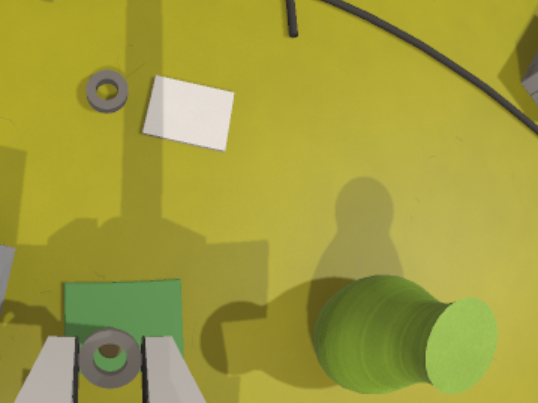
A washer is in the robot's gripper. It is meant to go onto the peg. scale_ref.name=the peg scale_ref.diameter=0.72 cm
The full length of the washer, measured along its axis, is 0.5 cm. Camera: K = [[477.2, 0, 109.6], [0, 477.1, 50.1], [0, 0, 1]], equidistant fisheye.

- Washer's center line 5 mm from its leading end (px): [110, 359]
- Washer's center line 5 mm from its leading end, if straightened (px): [110, 359]
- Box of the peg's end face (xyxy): [100, 338, 119, 356]
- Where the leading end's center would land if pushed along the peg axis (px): [110, 345]
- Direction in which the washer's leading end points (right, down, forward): [0.01, 0.44, 0.90]
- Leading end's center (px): [110, 356]
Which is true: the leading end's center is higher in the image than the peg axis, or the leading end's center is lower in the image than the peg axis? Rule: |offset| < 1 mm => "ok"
ok
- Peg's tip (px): [110, 347]
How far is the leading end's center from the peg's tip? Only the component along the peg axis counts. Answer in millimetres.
Hard to tell when looking along the axis: roughly 9 to 25 mm. A look from the side would settle it.
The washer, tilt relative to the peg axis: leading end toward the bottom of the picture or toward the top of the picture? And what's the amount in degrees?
0°
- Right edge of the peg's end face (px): [119, 347]
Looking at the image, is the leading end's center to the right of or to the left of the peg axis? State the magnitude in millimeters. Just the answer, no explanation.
0 mm
